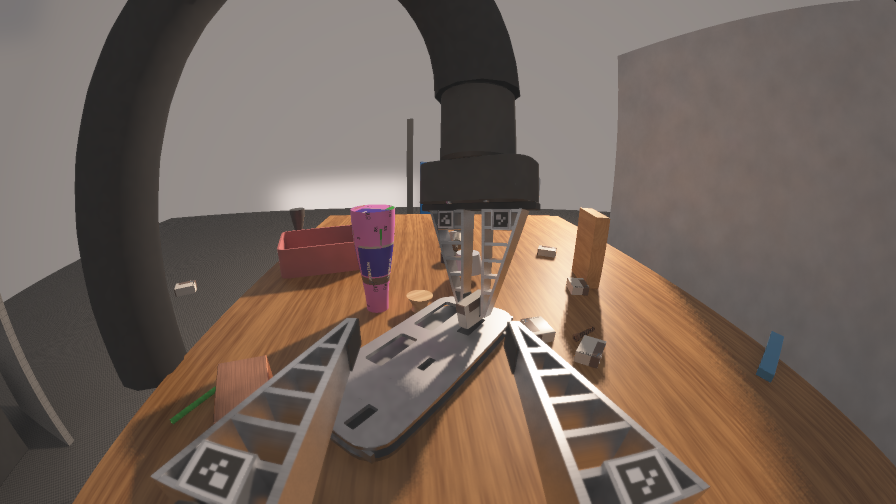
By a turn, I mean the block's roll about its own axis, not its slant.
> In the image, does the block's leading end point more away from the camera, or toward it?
away
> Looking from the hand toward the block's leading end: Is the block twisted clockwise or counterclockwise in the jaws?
clockwise
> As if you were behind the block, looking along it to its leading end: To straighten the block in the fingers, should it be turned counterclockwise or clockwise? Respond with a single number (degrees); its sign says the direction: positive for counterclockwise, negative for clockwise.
15
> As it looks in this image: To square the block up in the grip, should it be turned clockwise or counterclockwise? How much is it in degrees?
counterclockwise, 15 degrees
